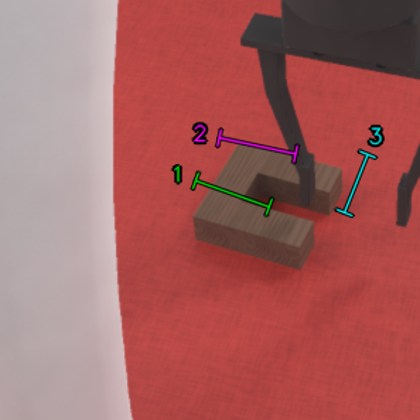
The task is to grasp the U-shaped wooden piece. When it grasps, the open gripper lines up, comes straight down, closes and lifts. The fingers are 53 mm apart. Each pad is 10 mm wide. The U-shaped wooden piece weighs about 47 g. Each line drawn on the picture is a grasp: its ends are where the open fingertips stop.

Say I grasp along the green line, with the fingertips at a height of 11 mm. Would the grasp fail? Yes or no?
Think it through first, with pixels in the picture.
Open fingertips: (195, 180) and (269, 206)
Way in: clear.
The fingers overlap it by 10 mm from their tips.
Width at the pads: 22 mm
Once gripped, the pads press on it head-on.
Weight: about 47 g
Center of mass: (263, 202), 22 mm horizontally from the middle of where it's gripped
The pads can hold that.
Answer: No
